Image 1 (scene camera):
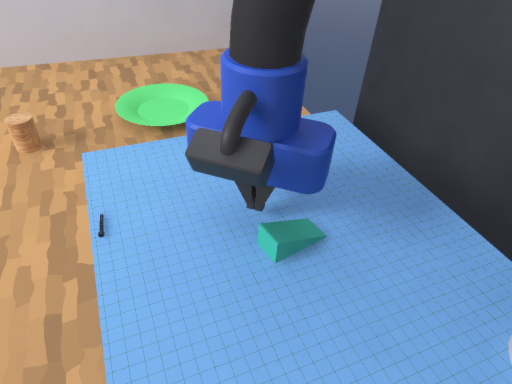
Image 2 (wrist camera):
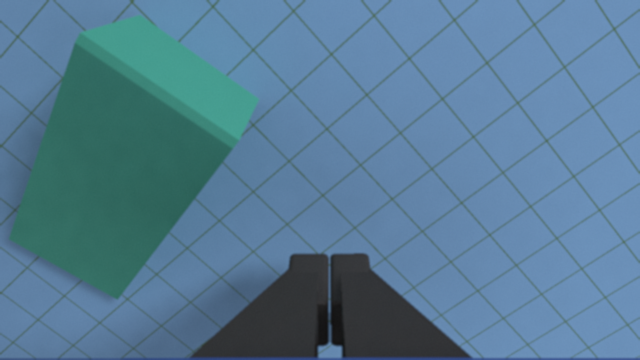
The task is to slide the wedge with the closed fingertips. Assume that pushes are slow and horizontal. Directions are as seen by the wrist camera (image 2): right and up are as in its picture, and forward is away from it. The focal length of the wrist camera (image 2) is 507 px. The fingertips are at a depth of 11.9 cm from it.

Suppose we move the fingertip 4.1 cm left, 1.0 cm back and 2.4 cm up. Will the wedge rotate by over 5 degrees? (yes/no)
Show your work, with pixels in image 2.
The push goes from (329, 273) to (139, 171).
In image 2, it goes mostly left.
The center of mass is at (133, 156). Projected to the push's height, it's at (126, 163).
The push's line passes through the center of mass.
Pushing left, through the center of mass, slides it with almost no turn.
Answer: no

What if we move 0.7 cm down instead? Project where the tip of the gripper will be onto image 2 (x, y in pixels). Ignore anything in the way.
(329, 302)
